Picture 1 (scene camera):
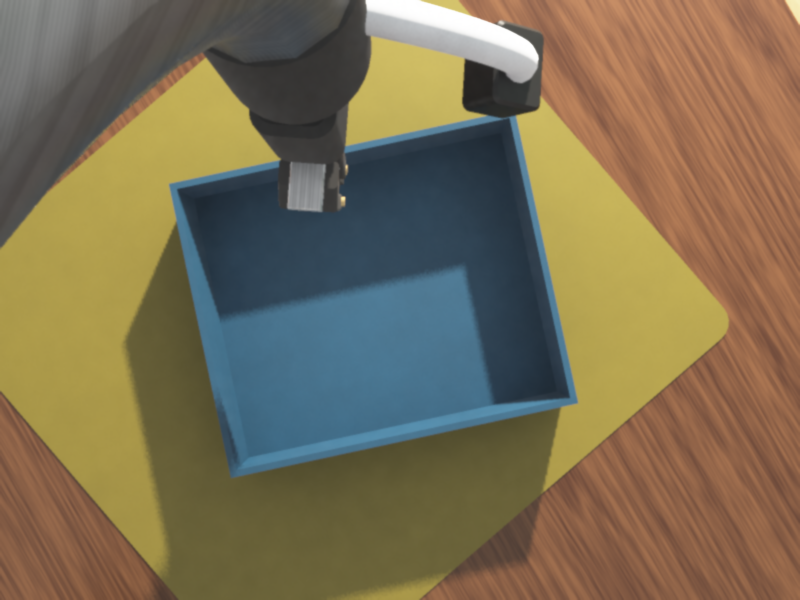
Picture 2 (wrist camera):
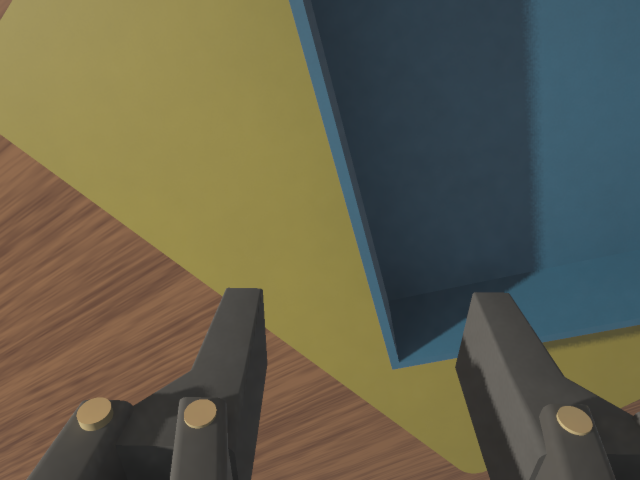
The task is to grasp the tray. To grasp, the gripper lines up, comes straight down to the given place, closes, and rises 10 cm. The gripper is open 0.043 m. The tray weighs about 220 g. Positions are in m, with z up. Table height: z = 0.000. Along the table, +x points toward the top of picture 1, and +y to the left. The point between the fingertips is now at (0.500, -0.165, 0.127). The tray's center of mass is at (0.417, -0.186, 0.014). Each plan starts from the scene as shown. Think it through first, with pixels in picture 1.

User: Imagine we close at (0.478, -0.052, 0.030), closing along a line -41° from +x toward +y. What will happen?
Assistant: Open fingertips: (132, 220) and (178, 168)
Their height above the table: 0.030 m
Way in: clear.
The fingers overlap it by 0.017 m from their tips.
They meet a corner or a slope.
That's too steep for friction to hold.
Answer: It slips out as the fingers close.

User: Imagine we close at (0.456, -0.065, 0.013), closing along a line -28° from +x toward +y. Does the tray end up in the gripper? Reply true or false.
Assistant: Open fingertips: (167, 262) and (199, 202)
Their height above the table: 0.013 m
Way in: a finger hits the tray at (170, 186).
Answer: false

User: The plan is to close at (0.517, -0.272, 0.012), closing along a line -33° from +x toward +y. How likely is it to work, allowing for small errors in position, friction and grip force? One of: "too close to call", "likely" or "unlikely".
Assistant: Open fingertips: (491, 166) and (528, 109)
Their height above the table: 0.012 m
Way in: clear.
The fingers overlap it by 0.036 m from their tips.
Width at the pads: 0.023 m
Once gripped, the pads press on it about 20° from head-on.
Weight: about 220 g
Center of mass: (374, 294), 0.130 m horizontally from the middle of where it's gripped
The pads can hold that.
Answer: likely
